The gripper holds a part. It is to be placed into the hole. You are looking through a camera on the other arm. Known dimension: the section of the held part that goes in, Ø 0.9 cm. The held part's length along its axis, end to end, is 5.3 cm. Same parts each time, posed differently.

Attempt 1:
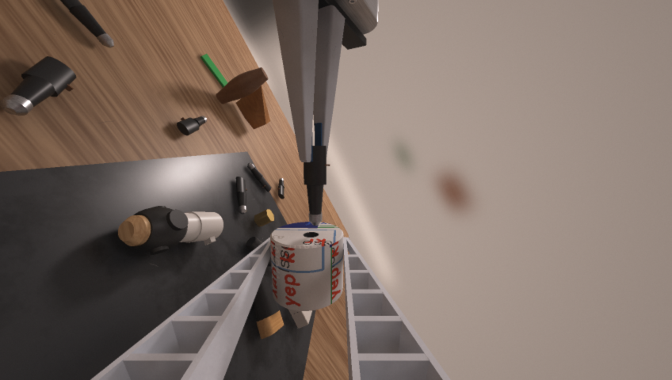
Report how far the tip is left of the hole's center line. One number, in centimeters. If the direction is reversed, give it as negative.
-0.3

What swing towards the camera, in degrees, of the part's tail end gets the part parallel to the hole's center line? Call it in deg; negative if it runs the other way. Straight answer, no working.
0
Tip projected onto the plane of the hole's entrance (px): x=315, y=233
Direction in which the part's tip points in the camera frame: [0.00, 0.99, 0.17]

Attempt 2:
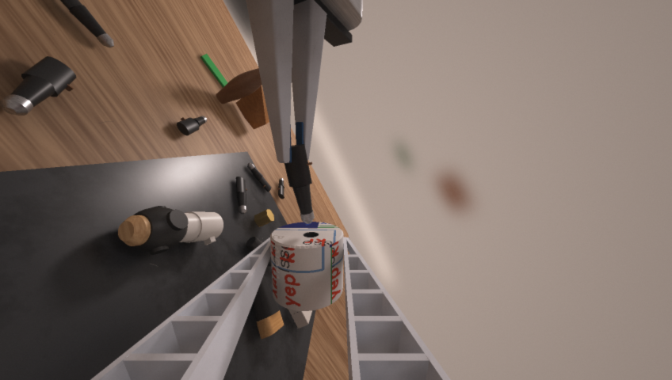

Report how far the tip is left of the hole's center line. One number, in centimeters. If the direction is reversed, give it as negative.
0.1

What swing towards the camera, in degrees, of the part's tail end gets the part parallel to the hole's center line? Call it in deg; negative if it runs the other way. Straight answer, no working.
-9
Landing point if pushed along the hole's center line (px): x=309, y=232
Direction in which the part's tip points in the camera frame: [0.15, 0.93, 0.33]

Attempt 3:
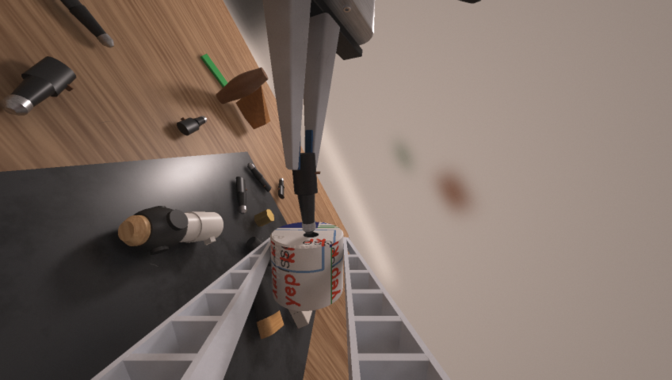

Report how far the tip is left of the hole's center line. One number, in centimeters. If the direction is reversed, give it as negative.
0.1

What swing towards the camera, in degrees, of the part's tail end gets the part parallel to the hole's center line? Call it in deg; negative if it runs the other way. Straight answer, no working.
-5
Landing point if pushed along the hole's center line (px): x=309, y=235
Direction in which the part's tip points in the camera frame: [0.05, 0.96, 0.26]

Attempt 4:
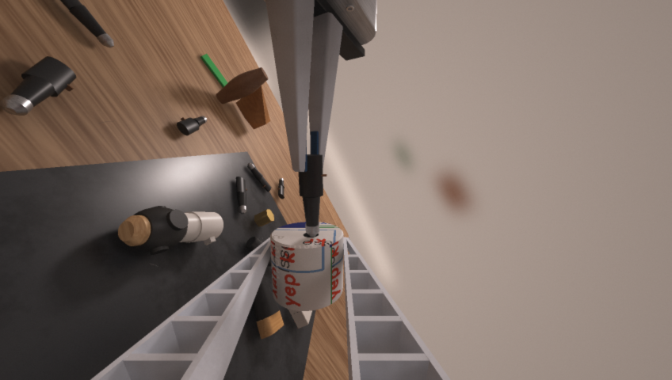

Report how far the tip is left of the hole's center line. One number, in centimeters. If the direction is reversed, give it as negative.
-0.1

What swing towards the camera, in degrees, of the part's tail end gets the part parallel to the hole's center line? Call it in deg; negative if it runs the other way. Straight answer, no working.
-6
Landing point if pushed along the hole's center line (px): x=312, y=236
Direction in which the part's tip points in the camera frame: [0.00, 0.96, 0.27]

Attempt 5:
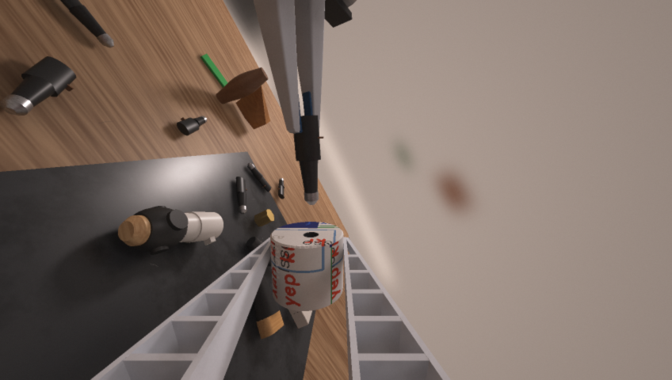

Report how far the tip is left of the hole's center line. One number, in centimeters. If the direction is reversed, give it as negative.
-0.1

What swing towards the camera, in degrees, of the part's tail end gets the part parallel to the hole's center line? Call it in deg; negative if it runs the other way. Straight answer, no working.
-6
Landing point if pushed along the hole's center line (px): x=312, y=238
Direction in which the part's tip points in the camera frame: [0.05, 0.96, 0.27]

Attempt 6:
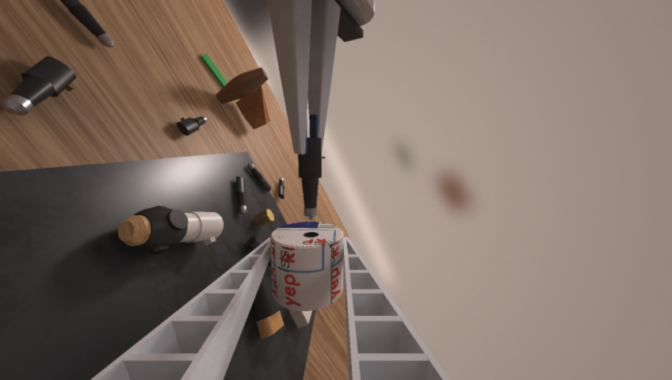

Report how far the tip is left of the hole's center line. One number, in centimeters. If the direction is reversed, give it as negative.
0.0

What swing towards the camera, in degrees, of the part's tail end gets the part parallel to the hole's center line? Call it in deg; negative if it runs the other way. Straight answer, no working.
0
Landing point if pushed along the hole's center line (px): x=311, y=234
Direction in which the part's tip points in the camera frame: [0.00, 0.99, 0.17]

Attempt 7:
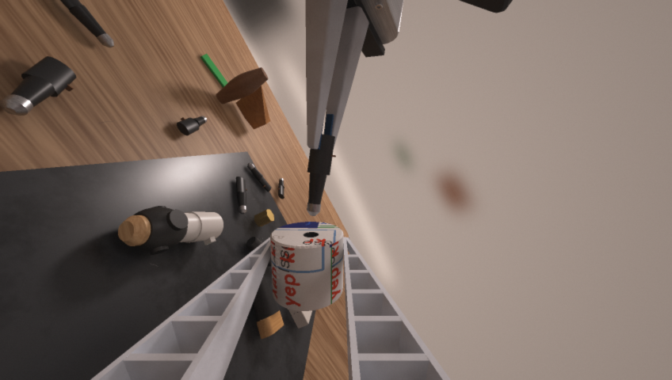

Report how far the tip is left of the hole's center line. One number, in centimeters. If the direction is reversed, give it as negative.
-0.1

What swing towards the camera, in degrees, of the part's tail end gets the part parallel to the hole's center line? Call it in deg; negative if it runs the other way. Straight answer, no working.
4
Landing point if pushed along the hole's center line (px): x=313, y=235
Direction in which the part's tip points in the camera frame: [-0.14, 0.99, 0.08]

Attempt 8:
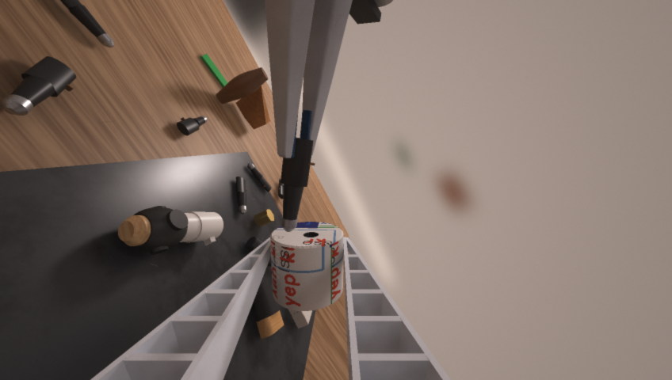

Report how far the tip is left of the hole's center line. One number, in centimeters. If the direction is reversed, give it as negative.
1.4

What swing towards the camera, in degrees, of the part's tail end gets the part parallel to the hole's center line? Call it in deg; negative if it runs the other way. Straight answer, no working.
-6
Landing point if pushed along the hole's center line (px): x=288, y=247
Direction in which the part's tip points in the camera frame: [-0.16, 0.96, 0.23]
